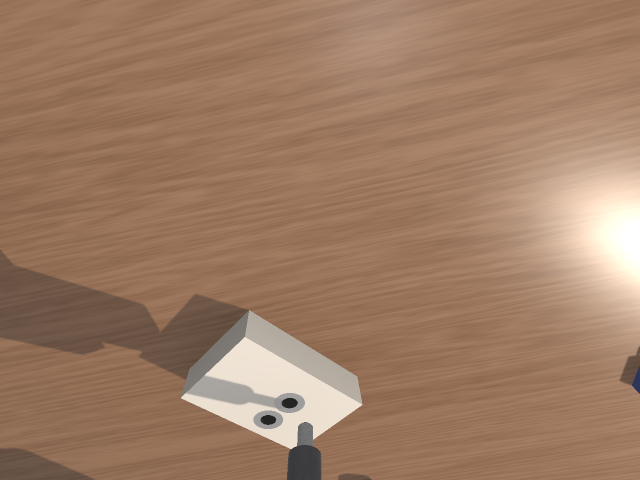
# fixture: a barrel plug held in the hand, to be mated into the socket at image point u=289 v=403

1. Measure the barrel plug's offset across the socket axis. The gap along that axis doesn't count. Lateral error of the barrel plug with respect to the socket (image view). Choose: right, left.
Right
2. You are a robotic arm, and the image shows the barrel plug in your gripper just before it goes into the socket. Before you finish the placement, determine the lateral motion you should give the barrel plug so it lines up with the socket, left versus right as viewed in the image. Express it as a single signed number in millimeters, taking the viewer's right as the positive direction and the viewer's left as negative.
-5.8 mm
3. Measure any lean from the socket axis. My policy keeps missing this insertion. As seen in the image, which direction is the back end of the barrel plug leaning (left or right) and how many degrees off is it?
Left, 3 degrees
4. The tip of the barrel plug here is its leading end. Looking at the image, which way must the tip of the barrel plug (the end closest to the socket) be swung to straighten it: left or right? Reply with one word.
left
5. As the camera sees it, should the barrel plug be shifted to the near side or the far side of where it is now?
the near side
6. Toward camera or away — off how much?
4.2 mm away from the camera.
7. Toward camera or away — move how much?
4.2 mm toward the camera.
